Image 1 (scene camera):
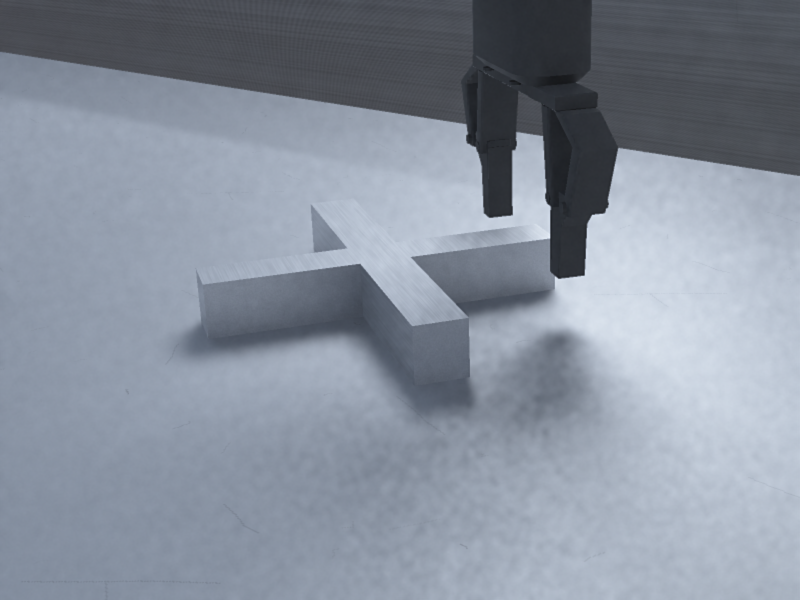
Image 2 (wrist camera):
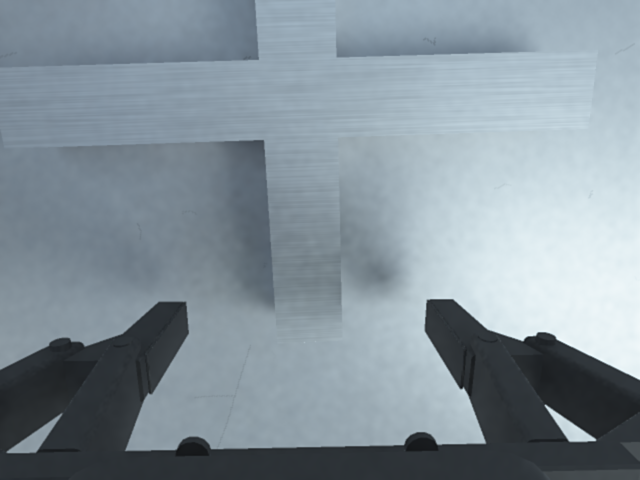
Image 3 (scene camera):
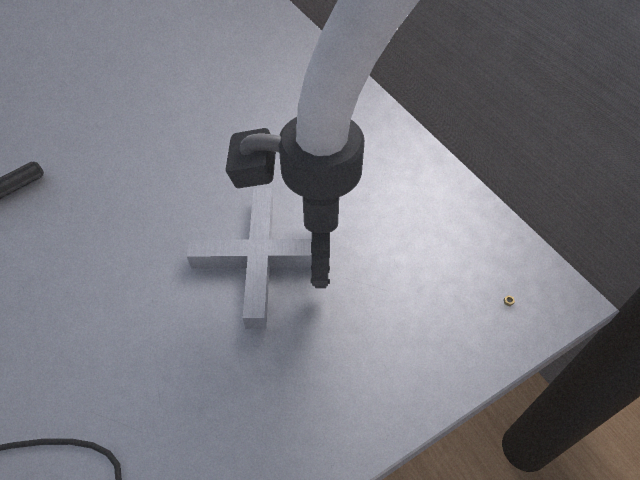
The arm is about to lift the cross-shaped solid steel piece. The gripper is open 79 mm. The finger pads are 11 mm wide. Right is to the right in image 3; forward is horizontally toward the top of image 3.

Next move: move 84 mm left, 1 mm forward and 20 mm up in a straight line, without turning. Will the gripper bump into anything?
No
